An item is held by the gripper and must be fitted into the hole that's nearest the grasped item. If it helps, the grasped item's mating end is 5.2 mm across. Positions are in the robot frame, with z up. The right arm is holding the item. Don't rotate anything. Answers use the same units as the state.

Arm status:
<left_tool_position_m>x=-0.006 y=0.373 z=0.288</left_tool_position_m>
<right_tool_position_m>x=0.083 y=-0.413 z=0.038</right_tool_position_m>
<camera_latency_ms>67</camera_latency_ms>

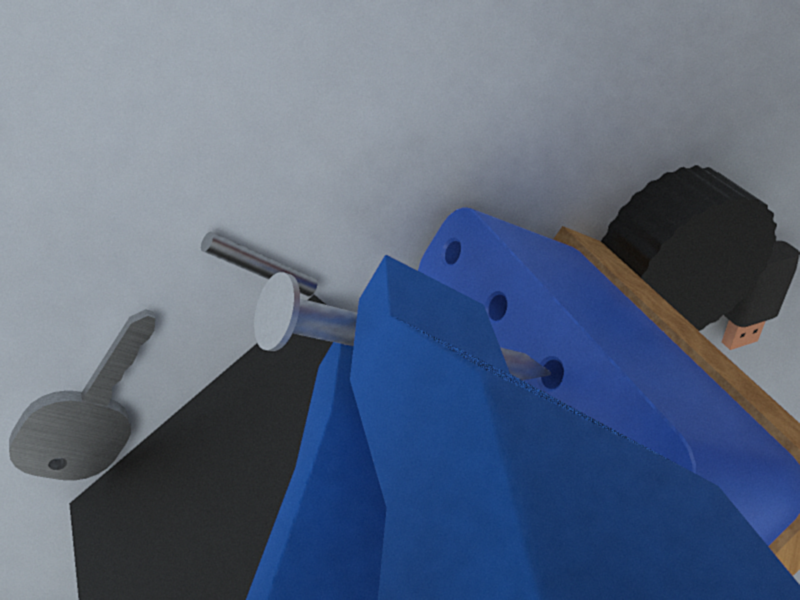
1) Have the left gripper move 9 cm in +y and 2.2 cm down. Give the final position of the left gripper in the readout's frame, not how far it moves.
x=-0.006 y=0.463 z=0.266
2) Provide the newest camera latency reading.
67 ms
